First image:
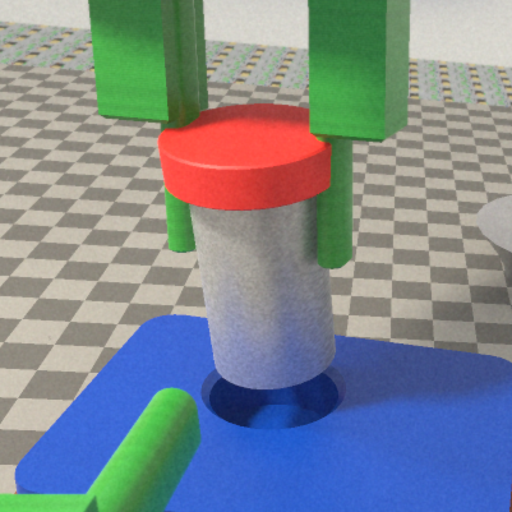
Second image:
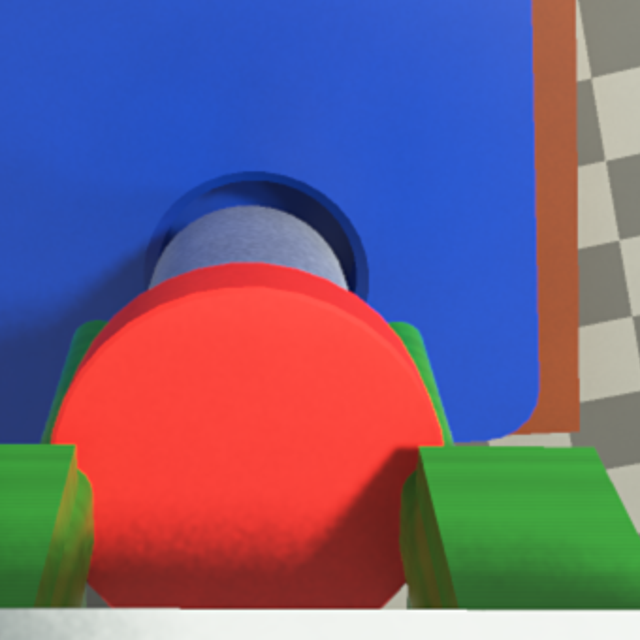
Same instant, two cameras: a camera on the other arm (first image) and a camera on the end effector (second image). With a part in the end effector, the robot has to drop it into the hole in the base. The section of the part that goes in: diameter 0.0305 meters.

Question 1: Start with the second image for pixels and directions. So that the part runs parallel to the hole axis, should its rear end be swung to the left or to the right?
Left
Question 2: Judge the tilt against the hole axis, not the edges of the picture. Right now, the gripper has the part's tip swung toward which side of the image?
Left
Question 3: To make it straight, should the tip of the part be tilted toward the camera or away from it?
The tip should be tilted 5.8° toward the camera.
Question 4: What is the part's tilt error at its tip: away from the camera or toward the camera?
The tip is off by 5.8° away from the camera.
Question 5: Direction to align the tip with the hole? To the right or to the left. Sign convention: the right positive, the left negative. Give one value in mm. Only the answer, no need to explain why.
1
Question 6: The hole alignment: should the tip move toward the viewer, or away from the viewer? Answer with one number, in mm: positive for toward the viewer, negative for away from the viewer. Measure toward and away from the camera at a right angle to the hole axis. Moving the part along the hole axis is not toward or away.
0
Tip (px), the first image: (275, 353)
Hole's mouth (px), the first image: (274, 387)
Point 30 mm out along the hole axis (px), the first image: (275, 286)
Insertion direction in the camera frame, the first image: [-0.11, 0.89, 0.43]
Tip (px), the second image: (248, 302)
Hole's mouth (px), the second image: (255, 280)
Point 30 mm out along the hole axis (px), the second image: (241, 358)
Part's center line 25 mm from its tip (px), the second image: (247, 358)
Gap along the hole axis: 11 mm
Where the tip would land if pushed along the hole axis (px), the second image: (253, 277)
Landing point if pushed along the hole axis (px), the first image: (275, 389)
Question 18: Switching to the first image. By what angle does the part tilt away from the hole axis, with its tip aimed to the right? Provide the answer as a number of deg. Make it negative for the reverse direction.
5.7
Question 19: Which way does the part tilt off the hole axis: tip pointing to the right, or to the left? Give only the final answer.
Right
